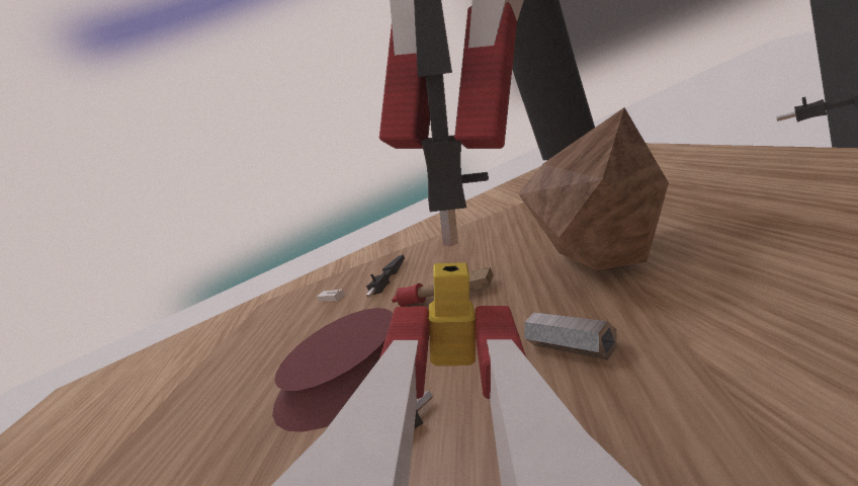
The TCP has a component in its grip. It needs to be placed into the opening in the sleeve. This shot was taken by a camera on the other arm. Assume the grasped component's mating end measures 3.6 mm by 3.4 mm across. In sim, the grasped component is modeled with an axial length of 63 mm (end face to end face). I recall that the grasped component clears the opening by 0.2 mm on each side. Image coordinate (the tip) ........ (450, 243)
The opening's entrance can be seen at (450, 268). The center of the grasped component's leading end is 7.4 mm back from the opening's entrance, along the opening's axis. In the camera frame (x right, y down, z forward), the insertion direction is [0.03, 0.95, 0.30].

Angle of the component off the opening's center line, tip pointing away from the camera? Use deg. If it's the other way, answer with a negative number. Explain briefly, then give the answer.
If it were straight, the component would be seen about 73° from end-on
It's seen about 69° from end-on
Its back end leans 73 - 69 = 4° closer to the camera, so its tip points farther from the camera
So: +4
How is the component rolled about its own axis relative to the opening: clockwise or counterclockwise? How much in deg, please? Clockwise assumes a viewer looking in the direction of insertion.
Can't tell exactly from this view: probably between 15° clockwise and 16° counterclockwise. A closer look or another angle would help.
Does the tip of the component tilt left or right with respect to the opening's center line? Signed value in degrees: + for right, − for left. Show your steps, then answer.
Tip at (450, 243)
30 mm back along its center line: (437, 111)
If it were straight, that would be at (448, 110)
The difference has a component of 10.7 px left
At about 4.72 px/mm, that's 10.7 / 4.72 = 2.3 mm
Its back end leans asin(2.3 / 30) = 4° that way, so its tip points right
So: +4
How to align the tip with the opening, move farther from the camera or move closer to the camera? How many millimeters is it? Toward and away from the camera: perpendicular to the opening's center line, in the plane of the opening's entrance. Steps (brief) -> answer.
Tip at (450, 243), opening at (450, 268)
Gap along the axis ≈ 7.4 mm
Pushed straight in, it lands at (450, 273)
Its miss has a component of 4.6 px closer to the camera
Scale that way ≈ 1.48 px/mm
Offset = 4.6 / 1.48 = 3.1 mm
So: 3.1 mm farther
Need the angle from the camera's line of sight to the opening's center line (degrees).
69
